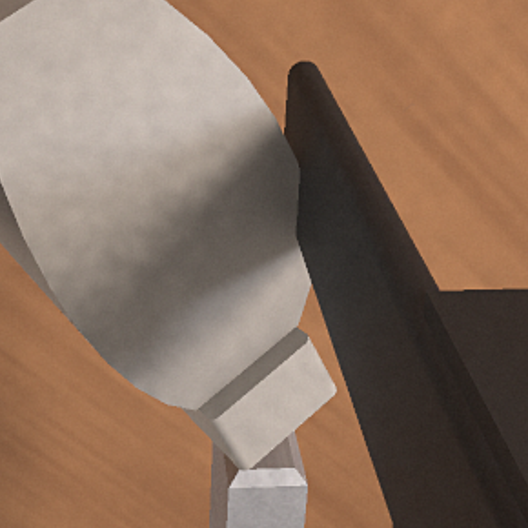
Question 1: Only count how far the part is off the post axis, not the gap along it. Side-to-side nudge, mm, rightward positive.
2.4 mm
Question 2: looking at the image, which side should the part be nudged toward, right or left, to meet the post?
right
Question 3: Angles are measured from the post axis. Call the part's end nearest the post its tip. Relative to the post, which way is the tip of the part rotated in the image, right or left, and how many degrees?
Right, 26 degrees
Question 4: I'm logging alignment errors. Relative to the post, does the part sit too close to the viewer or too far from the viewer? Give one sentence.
It sits too close to the viewer.
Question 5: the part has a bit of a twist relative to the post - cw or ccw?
ccw
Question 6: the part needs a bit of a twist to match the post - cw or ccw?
cw
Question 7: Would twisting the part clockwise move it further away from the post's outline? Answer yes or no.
No
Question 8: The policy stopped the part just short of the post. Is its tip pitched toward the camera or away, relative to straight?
Its tip is pitched away from the camera.
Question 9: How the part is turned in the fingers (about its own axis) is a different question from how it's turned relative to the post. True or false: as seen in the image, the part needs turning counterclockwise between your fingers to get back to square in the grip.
False
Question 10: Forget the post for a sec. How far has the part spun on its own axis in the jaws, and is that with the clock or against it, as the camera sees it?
26 degrees against the clock
